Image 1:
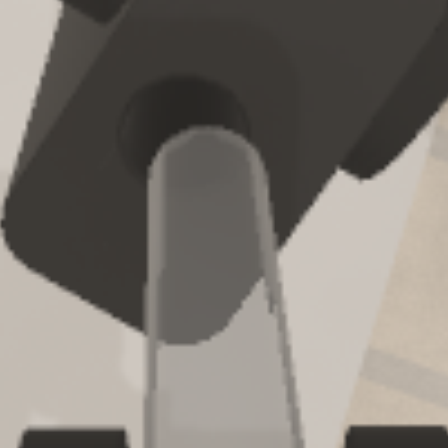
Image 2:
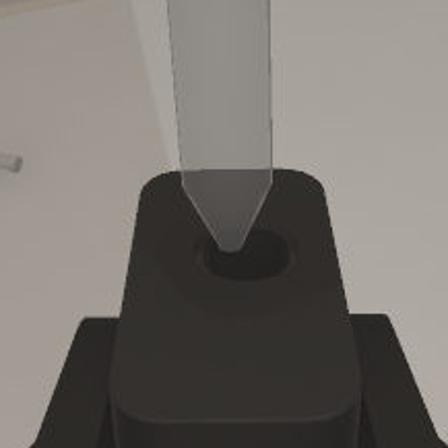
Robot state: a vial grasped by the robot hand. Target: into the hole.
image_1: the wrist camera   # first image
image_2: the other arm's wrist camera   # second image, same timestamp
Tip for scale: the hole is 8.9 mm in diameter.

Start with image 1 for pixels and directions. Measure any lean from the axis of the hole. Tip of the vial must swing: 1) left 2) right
2
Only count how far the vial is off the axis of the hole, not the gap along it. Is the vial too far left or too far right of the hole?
right
